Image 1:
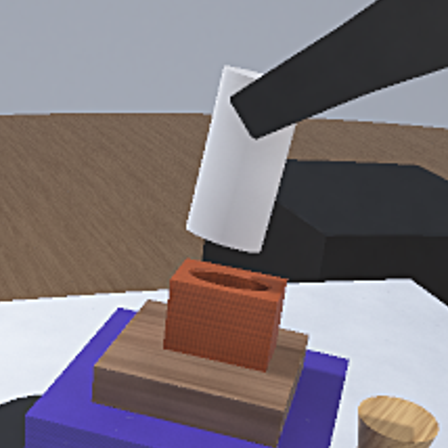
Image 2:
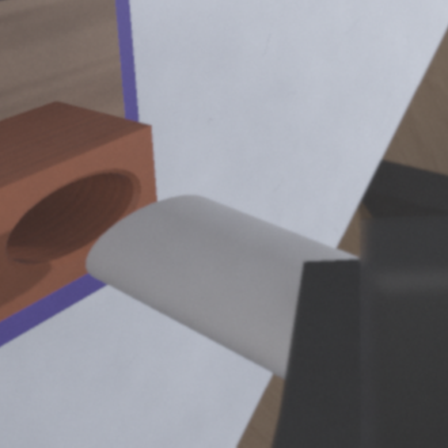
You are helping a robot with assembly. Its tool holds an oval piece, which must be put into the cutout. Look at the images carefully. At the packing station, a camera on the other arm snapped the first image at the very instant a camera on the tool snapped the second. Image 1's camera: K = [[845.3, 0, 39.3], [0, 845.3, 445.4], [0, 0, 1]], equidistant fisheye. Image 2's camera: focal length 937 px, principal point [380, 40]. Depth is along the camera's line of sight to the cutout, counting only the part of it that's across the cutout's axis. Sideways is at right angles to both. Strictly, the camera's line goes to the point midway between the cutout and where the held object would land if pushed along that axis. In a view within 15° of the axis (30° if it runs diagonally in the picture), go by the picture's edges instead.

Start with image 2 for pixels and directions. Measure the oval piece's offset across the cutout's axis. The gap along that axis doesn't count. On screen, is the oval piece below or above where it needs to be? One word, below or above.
above
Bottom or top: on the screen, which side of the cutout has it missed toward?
top
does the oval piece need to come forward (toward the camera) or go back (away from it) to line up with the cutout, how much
forward, 5.0 mm
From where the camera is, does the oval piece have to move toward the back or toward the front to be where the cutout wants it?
front
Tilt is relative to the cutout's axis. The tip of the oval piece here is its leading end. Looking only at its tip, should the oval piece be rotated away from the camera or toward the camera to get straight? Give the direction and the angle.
Toward the camera, 6.7°
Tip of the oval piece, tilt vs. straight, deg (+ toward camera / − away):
-6.7°
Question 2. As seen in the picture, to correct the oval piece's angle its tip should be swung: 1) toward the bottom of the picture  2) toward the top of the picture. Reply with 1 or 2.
1
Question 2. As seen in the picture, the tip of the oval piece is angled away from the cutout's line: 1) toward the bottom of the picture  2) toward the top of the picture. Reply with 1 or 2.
2
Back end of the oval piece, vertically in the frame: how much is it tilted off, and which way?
3.9°, down
